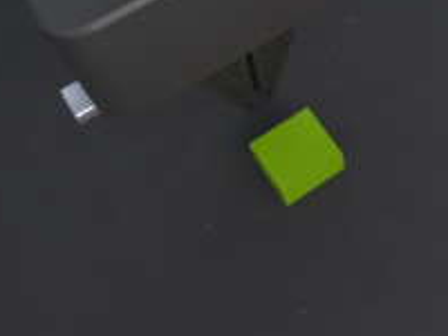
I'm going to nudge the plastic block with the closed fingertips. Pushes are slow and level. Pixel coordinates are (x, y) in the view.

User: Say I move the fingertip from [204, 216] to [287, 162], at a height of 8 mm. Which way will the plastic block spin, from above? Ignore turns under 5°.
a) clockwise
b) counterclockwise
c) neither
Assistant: c
